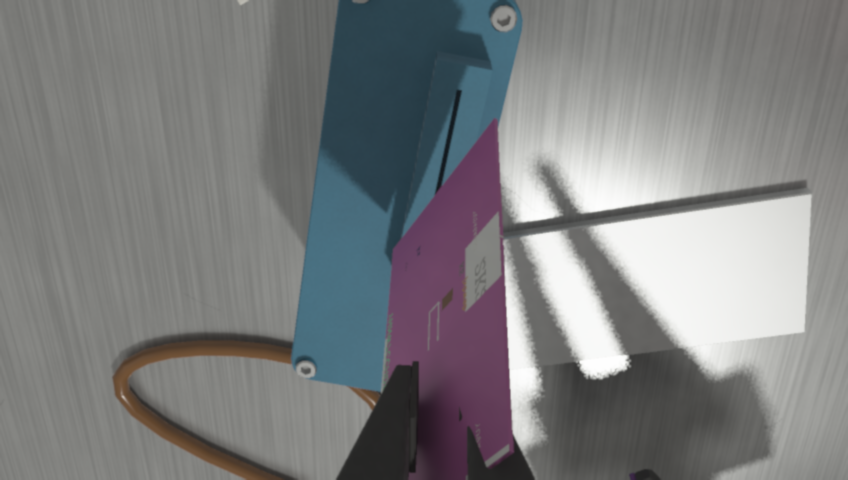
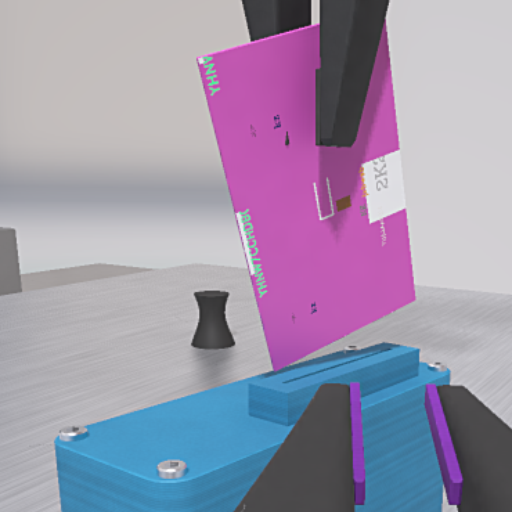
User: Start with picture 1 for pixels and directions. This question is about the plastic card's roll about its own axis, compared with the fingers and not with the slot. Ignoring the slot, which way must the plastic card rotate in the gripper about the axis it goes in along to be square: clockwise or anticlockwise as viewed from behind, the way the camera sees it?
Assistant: anticlockwise
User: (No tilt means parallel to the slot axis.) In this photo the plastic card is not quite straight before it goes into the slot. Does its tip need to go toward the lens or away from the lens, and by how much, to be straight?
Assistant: Away from the lens, 20.7°
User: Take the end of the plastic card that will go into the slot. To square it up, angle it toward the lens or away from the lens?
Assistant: Away from the lens
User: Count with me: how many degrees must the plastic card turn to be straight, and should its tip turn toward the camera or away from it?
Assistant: 20.7 degrees, away from the camera.
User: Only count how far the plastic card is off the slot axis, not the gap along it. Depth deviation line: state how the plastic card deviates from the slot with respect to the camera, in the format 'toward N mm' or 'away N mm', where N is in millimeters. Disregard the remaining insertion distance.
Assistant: toward 2.7 mm
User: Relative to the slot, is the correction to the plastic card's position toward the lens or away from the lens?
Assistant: Away from the lens
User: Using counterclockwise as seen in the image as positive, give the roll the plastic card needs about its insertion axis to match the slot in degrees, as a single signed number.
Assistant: 18.2
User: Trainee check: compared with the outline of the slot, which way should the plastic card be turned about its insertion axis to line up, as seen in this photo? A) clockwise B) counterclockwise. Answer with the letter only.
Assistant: B
